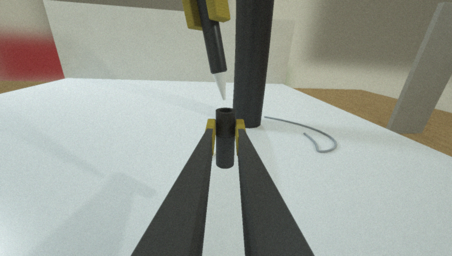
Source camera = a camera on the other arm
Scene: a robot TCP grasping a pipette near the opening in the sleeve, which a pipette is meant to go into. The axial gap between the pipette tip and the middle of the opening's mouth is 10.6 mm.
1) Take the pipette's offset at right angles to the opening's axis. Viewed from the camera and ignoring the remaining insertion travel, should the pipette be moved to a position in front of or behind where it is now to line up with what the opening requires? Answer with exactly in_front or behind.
behind
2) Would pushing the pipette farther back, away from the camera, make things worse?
No
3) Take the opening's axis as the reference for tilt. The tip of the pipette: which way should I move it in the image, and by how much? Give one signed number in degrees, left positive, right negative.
11°
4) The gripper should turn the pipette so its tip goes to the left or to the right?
So the tip goes to the left.
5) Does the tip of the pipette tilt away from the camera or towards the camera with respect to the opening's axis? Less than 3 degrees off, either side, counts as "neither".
towards
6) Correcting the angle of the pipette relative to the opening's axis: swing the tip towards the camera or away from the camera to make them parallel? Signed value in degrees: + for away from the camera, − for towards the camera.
+8
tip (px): [224, 100]
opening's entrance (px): [225, 110]
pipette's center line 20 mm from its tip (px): [218, 68]
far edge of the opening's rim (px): [225, 108]
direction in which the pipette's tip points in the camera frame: [0.18, 0.95, 0.26]
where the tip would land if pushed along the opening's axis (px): [224, 115]
